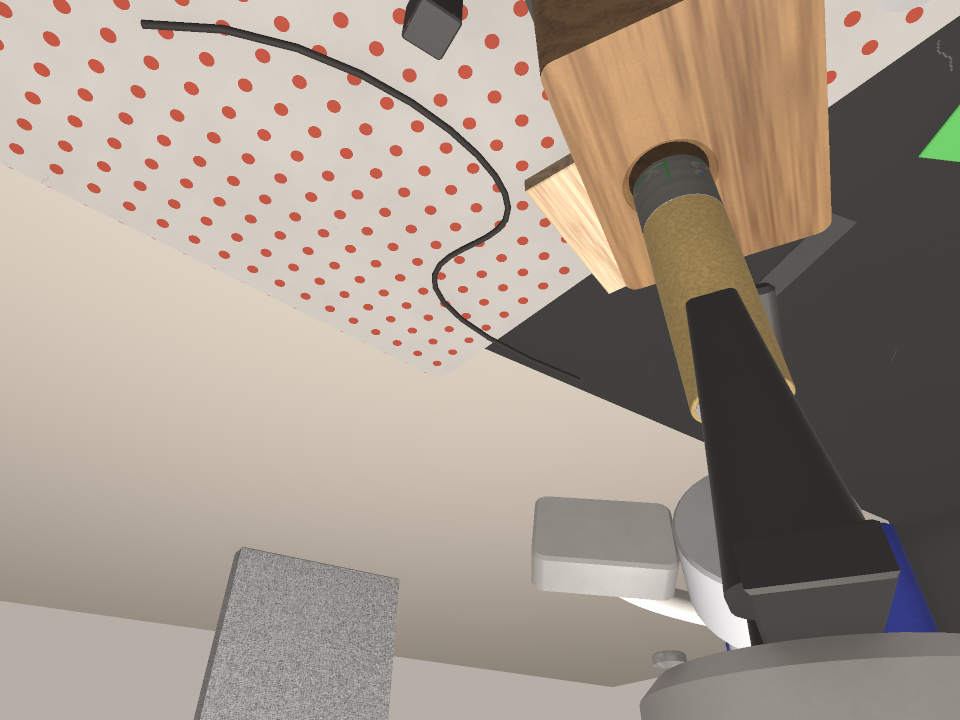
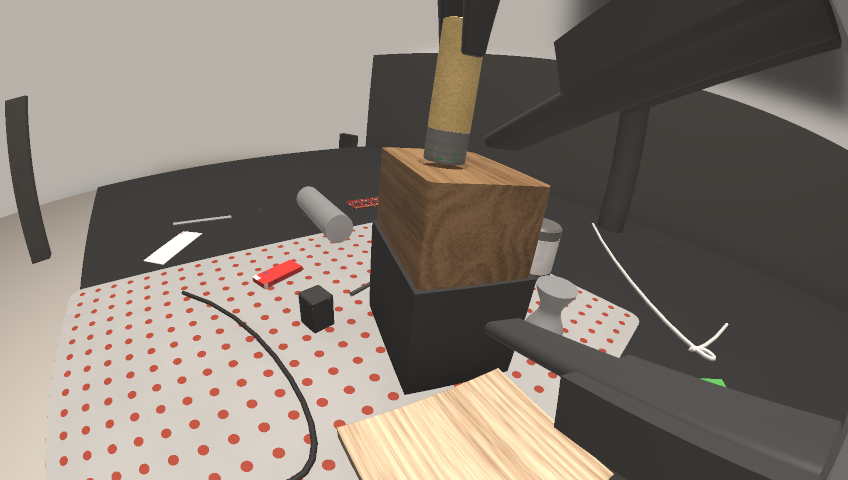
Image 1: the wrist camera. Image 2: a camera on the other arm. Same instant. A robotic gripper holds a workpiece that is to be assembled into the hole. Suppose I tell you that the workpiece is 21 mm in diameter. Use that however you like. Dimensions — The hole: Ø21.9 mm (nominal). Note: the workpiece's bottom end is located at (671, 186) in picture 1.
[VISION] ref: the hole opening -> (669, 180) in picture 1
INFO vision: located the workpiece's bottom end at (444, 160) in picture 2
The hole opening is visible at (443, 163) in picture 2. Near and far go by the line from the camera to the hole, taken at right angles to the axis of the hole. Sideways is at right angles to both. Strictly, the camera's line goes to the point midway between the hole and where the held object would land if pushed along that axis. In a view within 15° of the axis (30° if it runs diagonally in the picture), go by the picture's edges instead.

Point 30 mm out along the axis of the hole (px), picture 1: (693, 255)
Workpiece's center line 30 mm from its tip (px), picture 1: (696, 265)
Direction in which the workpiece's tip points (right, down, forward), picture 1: [-0.03, -0.82, 0.58]
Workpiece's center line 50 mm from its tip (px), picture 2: (459, 60)
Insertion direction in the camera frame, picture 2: [-0.11, 0.92, 0.38]
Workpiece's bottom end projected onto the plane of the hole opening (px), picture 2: (443, 163)
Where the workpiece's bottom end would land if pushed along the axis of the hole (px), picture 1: (669, 181)
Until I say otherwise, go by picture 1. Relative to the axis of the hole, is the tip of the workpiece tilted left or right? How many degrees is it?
Left, 1°
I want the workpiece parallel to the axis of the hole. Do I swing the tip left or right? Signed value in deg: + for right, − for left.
1
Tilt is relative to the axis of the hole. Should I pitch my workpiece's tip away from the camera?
Yes.
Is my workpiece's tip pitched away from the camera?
No.
